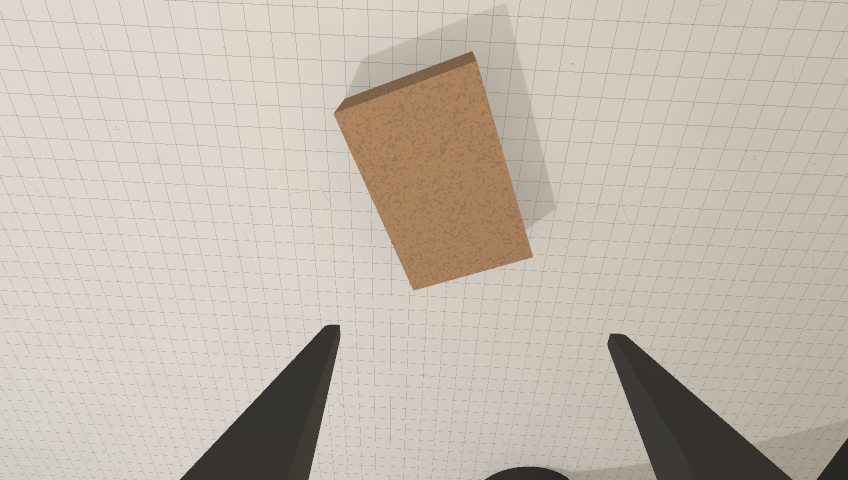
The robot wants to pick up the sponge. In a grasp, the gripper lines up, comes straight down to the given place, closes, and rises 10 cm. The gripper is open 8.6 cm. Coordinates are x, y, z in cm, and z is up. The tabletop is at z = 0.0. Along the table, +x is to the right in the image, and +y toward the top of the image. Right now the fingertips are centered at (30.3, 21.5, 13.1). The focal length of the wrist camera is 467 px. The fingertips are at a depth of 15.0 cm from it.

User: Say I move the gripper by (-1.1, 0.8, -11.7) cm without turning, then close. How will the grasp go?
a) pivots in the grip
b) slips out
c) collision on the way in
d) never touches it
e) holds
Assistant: e
